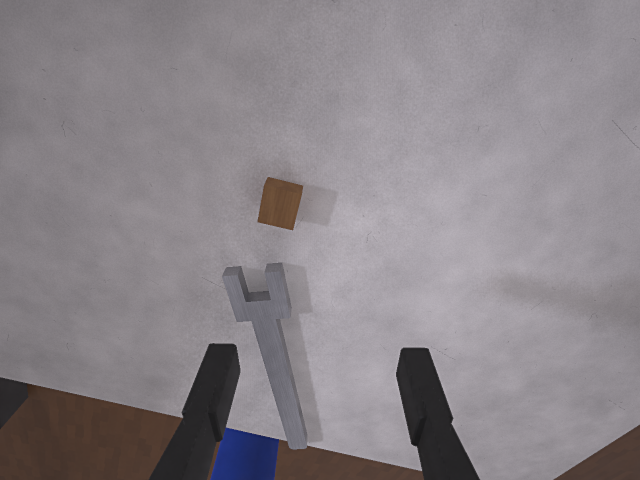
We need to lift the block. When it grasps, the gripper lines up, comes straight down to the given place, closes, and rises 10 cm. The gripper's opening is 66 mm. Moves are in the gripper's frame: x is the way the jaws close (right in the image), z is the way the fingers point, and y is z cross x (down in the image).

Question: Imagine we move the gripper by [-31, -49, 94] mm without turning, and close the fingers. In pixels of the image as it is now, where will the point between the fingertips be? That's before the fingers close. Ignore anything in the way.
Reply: [269, 172]

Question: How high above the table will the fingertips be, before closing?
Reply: 5 mm

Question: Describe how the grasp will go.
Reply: A finger catches its edge, and pushes it aside.
